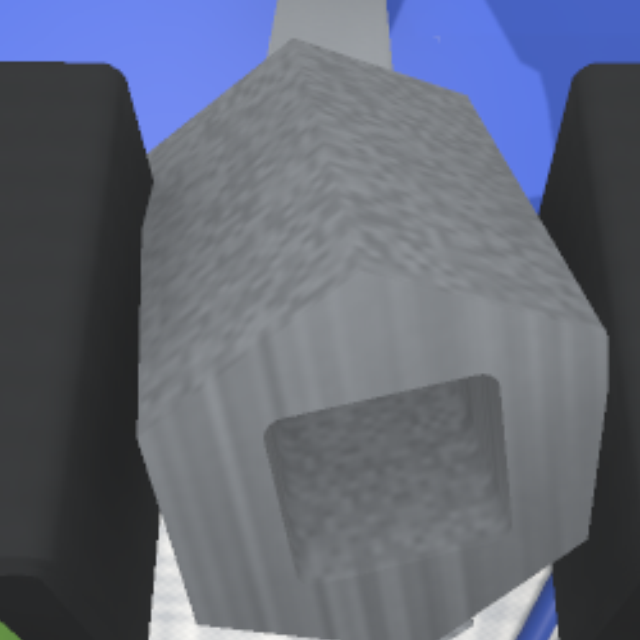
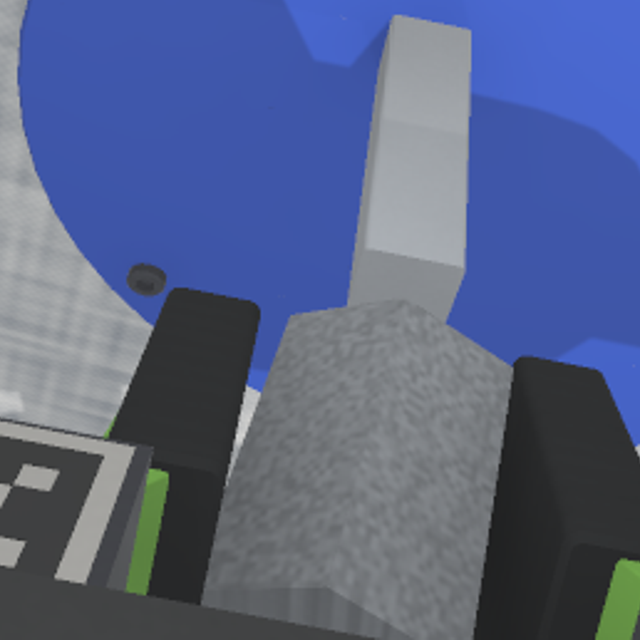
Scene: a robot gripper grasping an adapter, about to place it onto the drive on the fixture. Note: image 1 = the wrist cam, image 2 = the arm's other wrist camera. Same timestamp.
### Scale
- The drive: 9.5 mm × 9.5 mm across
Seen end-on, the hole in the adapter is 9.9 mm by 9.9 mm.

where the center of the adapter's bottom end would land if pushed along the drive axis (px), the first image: (324, 145)
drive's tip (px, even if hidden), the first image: (327, 169)
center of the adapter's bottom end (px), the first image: (322, 202)
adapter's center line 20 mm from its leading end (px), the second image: (337, 605)

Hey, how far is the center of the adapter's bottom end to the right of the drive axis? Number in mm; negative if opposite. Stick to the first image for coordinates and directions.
-0.3
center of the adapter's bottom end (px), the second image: (395, 379)

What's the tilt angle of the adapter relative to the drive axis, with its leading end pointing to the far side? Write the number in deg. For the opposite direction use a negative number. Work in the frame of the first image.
-1.3
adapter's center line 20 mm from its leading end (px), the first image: (377, 415)

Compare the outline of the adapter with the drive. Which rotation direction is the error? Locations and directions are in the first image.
Counterclockwise

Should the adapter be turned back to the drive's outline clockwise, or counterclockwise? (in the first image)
clockwise
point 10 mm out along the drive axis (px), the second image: (396, 384)
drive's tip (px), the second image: (404, 289)
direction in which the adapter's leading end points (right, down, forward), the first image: [-0.21, -0.48, 0.85]

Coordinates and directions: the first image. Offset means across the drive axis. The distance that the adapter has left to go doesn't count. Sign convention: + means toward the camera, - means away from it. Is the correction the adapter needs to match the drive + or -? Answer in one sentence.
The correction is -.

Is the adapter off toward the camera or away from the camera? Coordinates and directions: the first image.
toward the camera

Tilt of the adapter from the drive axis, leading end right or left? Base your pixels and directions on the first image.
left

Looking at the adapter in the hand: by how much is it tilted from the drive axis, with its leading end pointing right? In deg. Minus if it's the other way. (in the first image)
-8.6
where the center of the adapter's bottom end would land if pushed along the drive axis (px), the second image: (402, 301)
